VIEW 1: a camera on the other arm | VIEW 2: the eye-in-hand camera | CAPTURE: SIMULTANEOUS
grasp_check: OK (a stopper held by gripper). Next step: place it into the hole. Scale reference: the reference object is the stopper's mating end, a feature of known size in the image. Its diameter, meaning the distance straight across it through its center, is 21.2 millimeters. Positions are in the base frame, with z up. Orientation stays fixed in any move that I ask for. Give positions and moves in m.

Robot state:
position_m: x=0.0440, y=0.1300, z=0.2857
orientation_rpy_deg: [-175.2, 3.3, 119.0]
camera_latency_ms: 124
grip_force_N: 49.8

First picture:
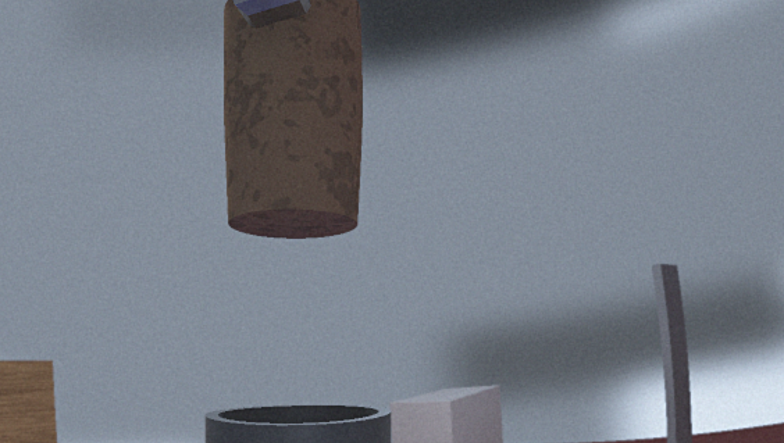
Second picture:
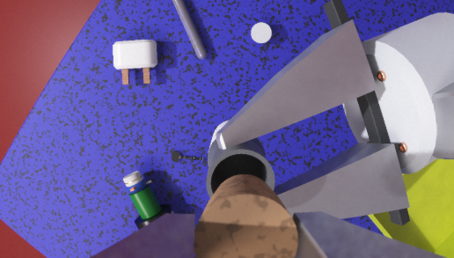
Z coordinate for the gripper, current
0.2857

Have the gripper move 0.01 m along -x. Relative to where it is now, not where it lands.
x=-0.0100, y=0.0000, z=0.0000
